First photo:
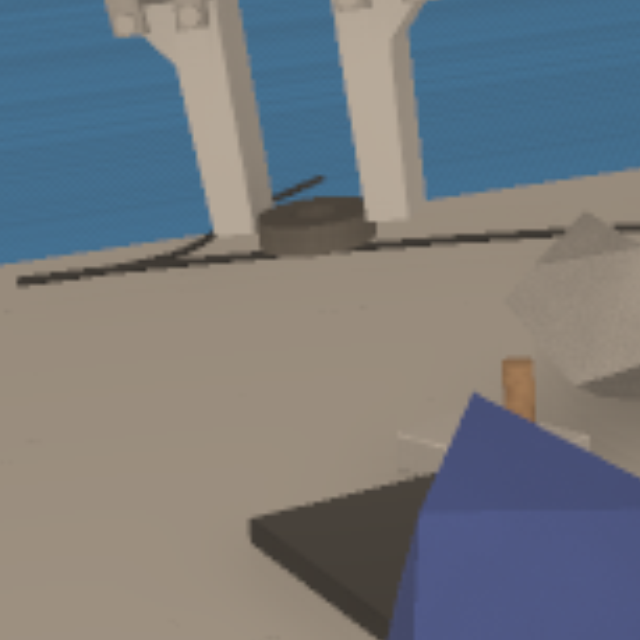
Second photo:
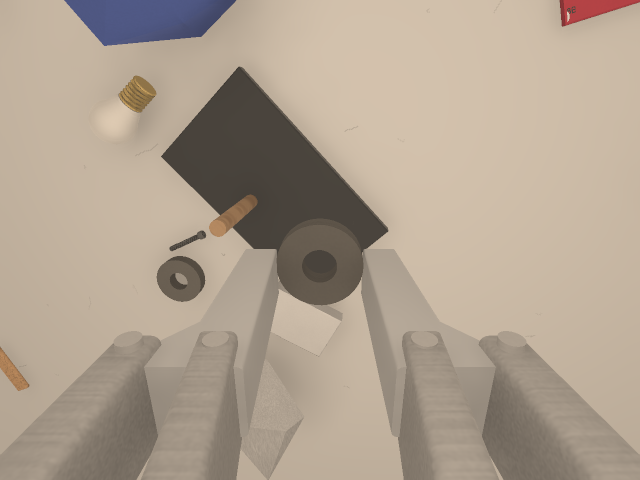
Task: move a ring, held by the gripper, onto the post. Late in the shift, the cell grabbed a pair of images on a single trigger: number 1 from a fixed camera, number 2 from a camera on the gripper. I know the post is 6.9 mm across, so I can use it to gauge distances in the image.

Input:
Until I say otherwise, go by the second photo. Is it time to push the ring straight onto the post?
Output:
No. Swing the ring's rear end 3° left, pivoting on its leading end. Shift the ring 43.8 mm left. Then push it straight on.
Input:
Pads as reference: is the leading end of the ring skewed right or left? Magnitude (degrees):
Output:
3° right
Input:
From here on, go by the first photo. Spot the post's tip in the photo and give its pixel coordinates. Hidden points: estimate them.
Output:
(517, 361)
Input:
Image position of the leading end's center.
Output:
(318, 240)
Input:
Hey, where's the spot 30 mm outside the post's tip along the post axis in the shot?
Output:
(512, 230)
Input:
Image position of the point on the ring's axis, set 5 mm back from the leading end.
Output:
(315, 219)
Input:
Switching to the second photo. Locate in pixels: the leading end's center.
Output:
(320, 258)
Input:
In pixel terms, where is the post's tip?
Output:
(217, 228)
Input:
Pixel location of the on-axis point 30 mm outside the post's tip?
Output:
(183, 256)
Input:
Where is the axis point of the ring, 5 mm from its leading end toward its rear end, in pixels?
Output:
(319, 264)
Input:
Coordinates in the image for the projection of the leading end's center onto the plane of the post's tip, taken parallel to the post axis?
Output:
(328, 231)
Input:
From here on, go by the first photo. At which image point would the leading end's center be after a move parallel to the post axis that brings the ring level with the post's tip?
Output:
(326, 355)
